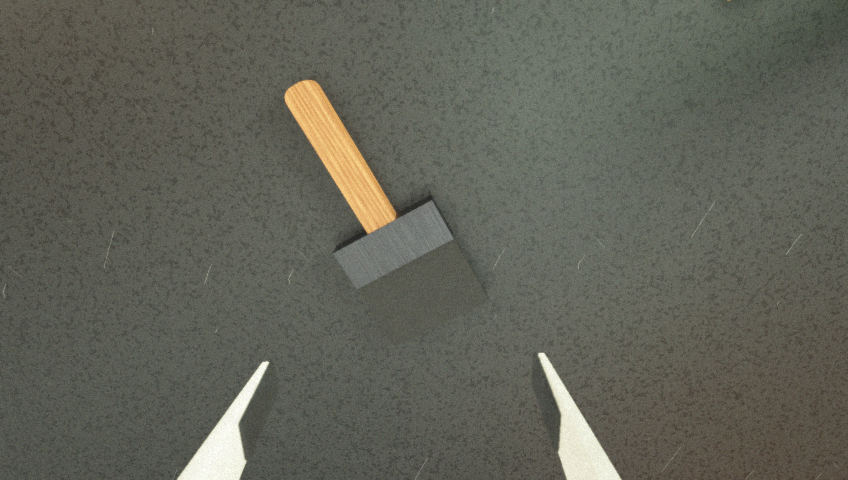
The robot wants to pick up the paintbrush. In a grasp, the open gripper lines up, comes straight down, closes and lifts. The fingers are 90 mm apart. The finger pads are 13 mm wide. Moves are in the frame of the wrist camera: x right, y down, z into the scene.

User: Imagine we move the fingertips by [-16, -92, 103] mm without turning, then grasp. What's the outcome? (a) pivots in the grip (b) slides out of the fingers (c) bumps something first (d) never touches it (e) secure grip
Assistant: e

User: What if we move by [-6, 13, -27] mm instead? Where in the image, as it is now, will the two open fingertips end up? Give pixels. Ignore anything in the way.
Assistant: [232, 444] and [532, 435]

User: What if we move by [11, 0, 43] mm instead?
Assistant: [330, 349] and [537, 343]

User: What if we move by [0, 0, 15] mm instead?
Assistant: [288, 365] and [523, 357]
